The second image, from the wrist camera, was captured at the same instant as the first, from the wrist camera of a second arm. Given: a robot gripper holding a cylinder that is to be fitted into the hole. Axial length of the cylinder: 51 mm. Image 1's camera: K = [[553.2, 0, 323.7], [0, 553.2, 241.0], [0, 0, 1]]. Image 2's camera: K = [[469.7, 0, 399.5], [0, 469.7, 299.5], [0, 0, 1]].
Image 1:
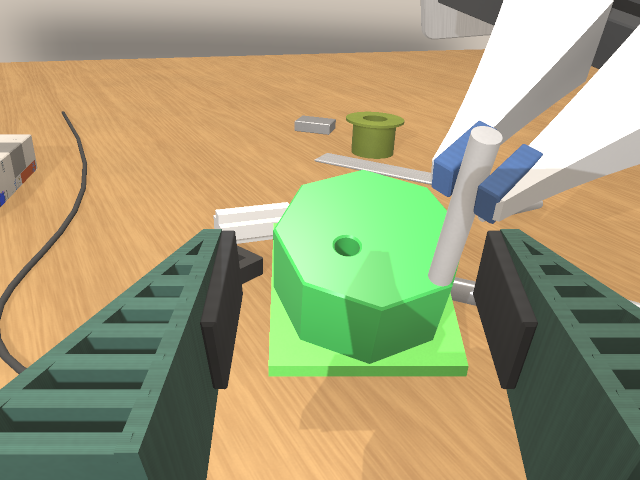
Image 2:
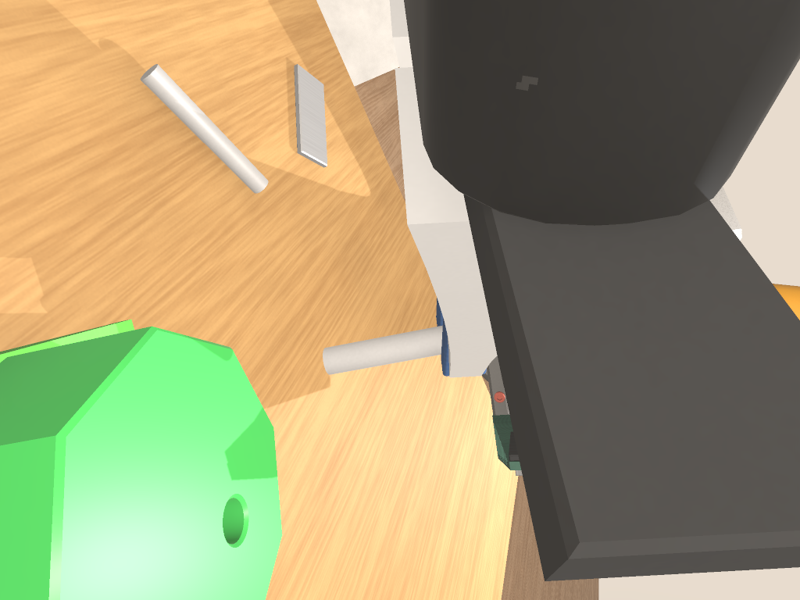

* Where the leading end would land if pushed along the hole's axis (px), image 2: (263, 373)
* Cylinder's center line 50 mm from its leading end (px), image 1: (485, 138)
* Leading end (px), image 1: (440, 276)
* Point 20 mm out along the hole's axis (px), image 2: (324, 507)
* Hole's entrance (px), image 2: (236, 520)
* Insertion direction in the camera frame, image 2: [-0.97, 0.20, 0.15]
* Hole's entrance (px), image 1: (347, 245)
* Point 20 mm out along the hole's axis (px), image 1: (352, 203)
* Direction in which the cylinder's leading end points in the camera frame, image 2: [-0.97, 0.19, 0.14]
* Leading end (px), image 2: (327, 361)
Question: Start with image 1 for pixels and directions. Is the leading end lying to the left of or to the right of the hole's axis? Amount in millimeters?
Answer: Right, 31.2 mm
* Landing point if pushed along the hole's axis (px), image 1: (428, 313)
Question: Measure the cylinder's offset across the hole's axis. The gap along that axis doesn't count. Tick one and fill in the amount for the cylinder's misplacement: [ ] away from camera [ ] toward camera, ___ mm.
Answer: Toward camera, 21.6 mm
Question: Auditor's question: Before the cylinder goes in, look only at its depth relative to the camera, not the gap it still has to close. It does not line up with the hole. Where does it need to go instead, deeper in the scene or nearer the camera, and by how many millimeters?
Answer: Deeper in the scene, 21.6 mm
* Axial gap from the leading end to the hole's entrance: 18.3 mm
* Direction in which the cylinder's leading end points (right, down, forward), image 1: [-0.06, 0.69, 0.72]
